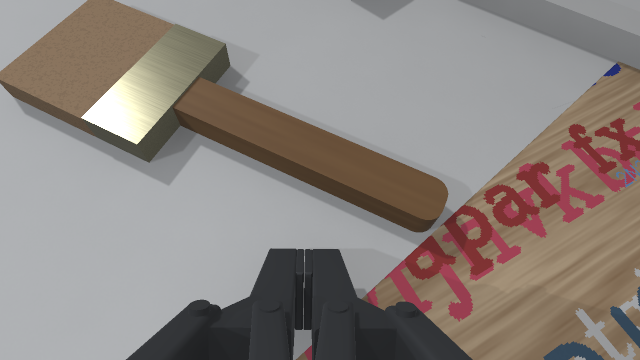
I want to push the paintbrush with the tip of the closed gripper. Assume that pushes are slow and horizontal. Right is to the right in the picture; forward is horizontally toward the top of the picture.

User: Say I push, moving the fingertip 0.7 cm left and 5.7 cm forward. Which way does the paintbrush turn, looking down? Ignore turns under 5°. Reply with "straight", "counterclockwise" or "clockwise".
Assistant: counterclockwise

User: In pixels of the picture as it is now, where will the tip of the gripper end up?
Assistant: [288, 132]

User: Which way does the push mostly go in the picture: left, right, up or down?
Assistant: up

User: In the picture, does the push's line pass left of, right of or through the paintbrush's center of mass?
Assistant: Right of it
